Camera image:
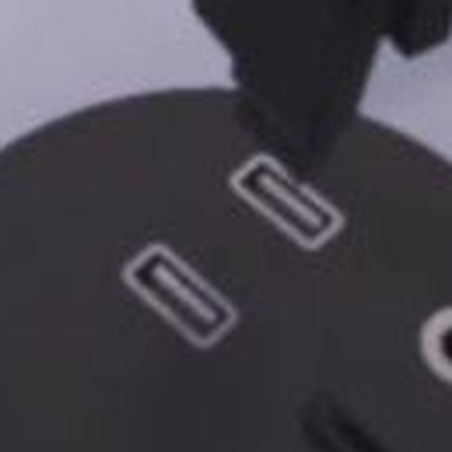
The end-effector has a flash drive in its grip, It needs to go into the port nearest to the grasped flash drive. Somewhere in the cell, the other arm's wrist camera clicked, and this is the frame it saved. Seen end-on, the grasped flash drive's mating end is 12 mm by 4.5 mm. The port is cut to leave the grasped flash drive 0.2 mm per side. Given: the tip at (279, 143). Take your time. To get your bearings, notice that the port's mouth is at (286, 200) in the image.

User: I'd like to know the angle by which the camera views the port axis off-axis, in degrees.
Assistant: 33.2

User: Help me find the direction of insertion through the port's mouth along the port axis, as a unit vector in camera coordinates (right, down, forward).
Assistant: [0.05, 0.68, 0.73]

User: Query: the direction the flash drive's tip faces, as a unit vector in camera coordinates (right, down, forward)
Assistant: [0.02, 0.55, 0.83]

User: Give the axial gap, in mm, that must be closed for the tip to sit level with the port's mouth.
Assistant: 10 mm

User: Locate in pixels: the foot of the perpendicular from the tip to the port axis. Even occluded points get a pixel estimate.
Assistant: (291, 155)

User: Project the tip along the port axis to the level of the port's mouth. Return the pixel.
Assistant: (275, 188)

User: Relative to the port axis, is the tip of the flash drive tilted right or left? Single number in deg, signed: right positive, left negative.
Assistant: -3.7

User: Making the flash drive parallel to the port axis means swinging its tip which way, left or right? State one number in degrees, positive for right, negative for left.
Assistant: 3.7

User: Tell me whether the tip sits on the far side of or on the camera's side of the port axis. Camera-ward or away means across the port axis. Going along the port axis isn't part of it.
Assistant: far side

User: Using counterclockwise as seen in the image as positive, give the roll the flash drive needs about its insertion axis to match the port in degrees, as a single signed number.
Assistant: 4.4

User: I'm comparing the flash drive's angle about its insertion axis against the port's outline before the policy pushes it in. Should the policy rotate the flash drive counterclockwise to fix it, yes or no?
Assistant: Yes.

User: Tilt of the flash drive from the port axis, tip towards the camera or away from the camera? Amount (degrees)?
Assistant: 9.3° away

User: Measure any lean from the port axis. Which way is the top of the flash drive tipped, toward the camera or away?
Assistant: toward

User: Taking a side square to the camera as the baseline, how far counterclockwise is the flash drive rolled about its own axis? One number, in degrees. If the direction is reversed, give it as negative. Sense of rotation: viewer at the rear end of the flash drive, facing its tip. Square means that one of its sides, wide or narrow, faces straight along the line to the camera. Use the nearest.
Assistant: -34.3
